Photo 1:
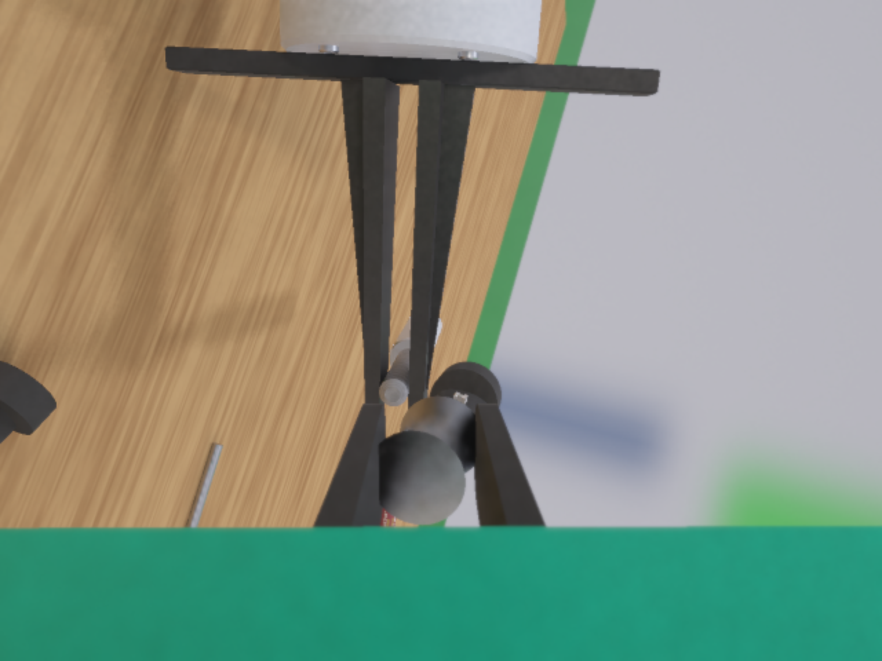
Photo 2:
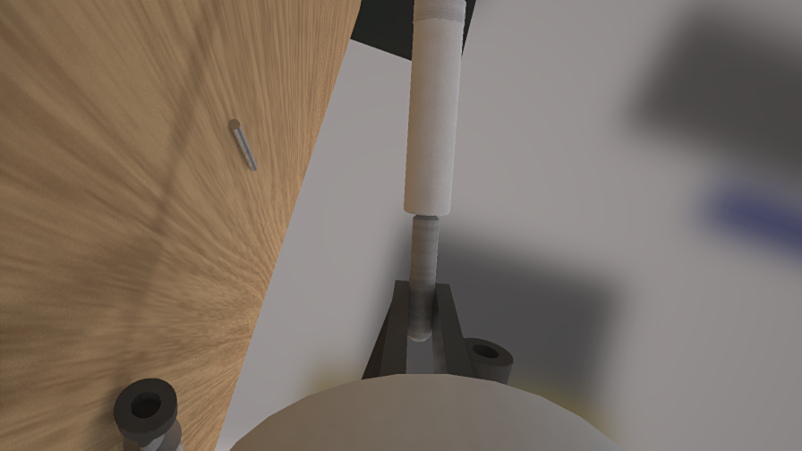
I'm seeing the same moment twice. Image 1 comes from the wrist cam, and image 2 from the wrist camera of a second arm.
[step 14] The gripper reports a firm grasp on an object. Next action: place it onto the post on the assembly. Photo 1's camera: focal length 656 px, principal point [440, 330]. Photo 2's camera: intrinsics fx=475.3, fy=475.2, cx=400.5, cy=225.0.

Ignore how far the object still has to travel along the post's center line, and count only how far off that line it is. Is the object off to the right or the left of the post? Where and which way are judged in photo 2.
It's off to the right.
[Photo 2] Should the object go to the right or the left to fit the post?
It should go to the left.
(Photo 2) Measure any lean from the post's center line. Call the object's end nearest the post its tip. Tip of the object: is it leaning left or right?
Right.
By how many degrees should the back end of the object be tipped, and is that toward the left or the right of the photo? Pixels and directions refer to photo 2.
9.3°, toward the right.
